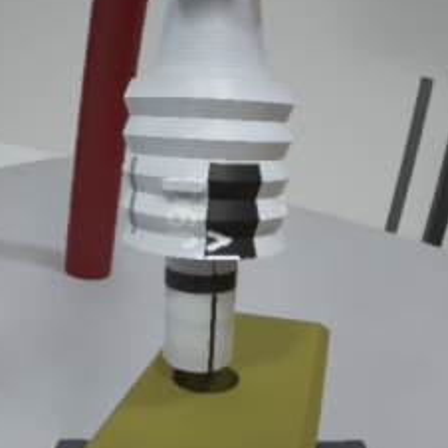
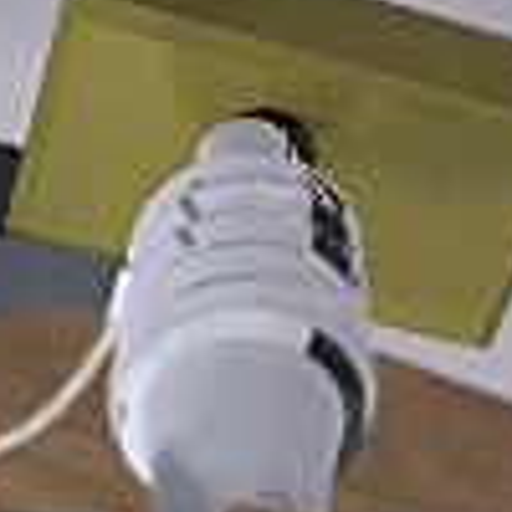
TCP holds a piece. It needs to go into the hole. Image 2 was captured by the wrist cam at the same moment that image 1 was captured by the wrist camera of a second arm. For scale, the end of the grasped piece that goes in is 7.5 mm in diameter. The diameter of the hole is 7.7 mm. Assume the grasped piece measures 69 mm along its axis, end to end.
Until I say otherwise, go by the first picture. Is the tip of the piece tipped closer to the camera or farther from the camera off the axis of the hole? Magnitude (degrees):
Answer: 0°
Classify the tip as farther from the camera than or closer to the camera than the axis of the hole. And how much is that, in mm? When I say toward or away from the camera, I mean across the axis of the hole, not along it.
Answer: 1 mm closer
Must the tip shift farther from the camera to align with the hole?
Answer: yes
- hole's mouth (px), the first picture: [205, 377]
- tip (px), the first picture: [197, 357]
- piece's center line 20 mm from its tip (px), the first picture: [205, 174]
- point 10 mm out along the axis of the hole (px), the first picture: [209, 295]
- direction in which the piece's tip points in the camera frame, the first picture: [-0.05, 0.92, 0.39]
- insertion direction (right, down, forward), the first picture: [-0.04, 0.92, 0.39]
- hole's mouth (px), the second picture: [265, 154]
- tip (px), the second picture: [247, 161]
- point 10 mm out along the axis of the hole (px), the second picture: [264, 224]
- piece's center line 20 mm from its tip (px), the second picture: [243, 322]
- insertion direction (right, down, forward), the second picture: [0.01, -0.52, 0.85]
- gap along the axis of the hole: 3 mm
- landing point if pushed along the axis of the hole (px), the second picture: [247, 140]
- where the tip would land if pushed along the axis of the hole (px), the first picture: [196, 382]
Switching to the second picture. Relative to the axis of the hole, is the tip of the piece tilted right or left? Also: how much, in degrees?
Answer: 0°
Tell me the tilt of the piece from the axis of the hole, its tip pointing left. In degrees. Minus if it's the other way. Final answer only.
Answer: 0
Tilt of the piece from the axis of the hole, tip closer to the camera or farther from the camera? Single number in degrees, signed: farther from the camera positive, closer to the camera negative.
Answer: 0
